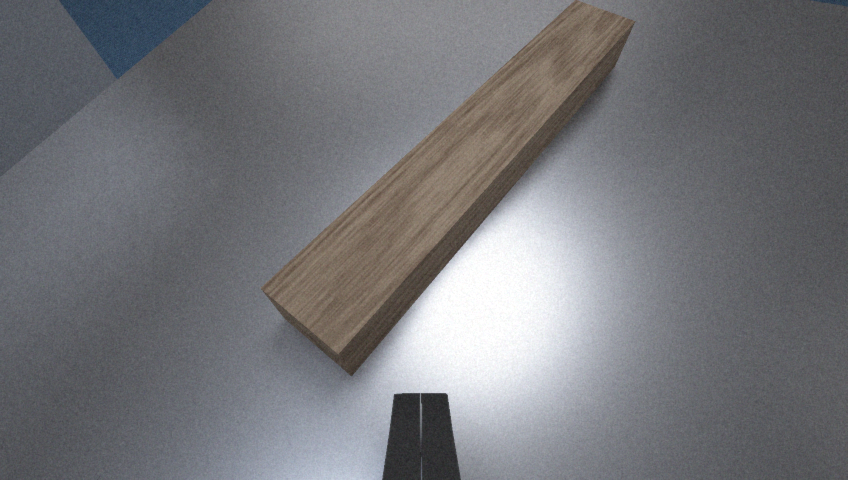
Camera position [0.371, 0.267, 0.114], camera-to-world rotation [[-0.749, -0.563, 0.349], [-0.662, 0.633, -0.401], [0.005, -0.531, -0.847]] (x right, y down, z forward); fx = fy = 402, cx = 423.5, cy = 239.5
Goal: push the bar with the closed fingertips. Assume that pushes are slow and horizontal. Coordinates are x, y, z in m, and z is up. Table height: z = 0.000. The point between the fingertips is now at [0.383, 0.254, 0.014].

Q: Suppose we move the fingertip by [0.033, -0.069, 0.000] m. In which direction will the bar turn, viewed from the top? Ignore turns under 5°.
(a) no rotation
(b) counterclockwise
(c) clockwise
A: c

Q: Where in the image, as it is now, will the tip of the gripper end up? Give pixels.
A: [483, 167]

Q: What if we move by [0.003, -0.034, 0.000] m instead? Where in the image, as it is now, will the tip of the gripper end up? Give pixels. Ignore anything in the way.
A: [496, 296]

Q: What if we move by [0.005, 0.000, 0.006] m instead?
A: [404, 383]

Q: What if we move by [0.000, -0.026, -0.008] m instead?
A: [483, 334]

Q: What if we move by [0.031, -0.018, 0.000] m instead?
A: [382, 275]
